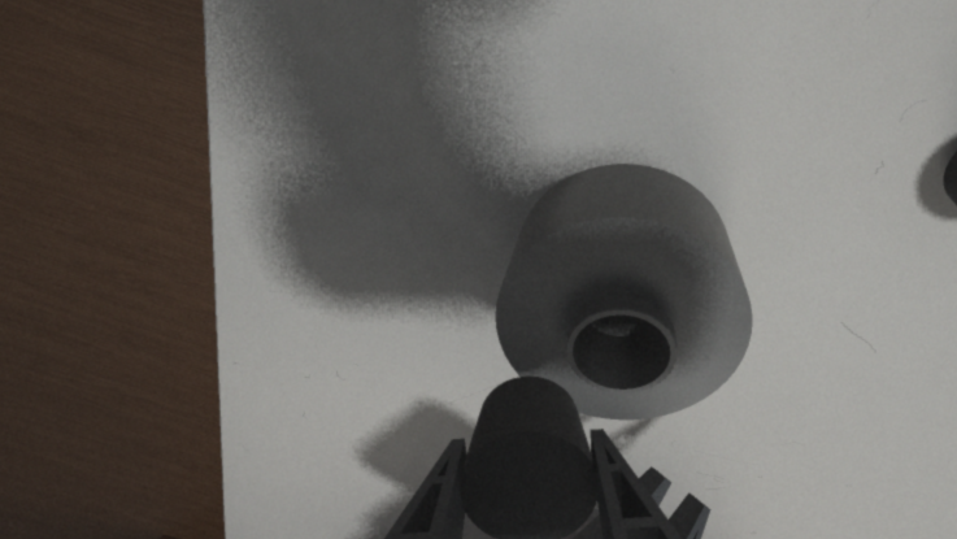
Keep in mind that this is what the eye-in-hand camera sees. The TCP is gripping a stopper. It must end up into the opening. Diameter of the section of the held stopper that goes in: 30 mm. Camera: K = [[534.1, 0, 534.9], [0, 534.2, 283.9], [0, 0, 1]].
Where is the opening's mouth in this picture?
(620, 354)
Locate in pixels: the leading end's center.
(528, 419)
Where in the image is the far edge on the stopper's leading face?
(527, 460)
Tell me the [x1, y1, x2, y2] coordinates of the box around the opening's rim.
[572, 315, 670, 389]
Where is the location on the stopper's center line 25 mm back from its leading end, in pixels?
(529, 480)
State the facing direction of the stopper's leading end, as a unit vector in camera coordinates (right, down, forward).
[-0.01, -0.33, 0.94]
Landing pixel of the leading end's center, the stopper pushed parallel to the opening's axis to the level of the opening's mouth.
(542, 348)
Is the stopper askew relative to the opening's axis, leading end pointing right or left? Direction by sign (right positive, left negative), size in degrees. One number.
-8
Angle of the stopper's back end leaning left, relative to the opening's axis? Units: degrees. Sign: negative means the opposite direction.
-8
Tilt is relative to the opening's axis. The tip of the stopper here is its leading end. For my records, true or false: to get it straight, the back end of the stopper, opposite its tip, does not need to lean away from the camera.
False
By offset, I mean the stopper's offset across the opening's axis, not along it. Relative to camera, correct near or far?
Near
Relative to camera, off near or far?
Far
